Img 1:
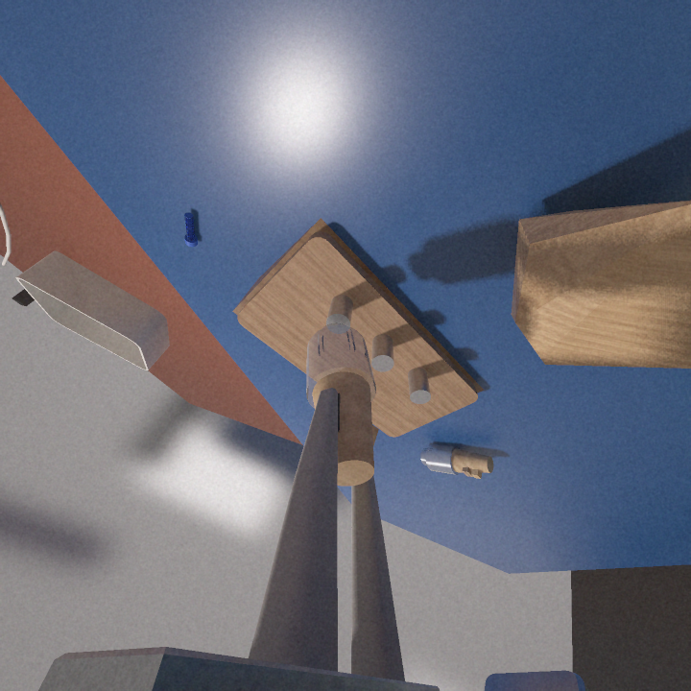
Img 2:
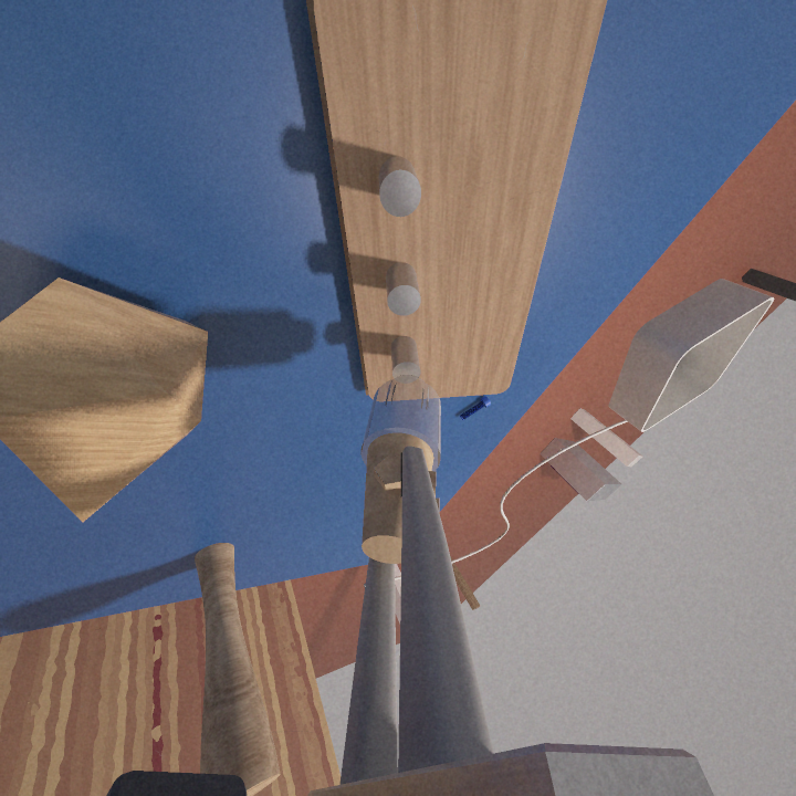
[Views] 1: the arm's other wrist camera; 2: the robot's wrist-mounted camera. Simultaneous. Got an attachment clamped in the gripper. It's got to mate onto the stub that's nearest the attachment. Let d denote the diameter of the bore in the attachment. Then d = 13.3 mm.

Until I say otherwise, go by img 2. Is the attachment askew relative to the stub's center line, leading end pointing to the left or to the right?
right

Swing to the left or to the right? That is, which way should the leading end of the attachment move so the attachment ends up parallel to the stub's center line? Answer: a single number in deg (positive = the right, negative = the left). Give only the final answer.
-8

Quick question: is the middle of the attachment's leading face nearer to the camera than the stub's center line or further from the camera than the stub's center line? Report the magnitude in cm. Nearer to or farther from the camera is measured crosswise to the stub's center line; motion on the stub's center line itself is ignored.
0.00 cm

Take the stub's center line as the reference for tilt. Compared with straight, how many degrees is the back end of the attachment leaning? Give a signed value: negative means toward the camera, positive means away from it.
-7°

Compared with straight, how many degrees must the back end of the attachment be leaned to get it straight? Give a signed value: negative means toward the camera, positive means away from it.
+7°
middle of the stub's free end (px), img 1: [338, 324]
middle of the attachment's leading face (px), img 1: [335, 337]
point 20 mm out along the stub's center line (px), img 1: [333, 347]
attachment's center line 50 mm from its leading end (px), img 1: [344, 418]
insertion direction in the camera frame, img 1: [0.09, -0.62, 0.78]
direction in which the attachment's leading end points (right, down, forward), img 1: [-0.09, -0.60, 0.79]
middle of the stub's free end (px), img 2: [406, 372]
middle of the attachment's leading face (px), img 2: [408, 391]
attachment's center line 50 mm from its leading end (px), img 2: [396, 485]
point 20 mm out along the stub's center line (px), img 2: [409, 404]
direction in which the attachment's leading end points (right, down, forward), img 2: [0.10, -0.62, 0.78]
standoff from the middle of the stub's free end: 1.20 cm
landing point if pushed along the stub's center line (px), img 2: [406, 373]
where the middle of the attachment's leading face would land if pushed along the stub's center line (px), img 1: [338, 324]
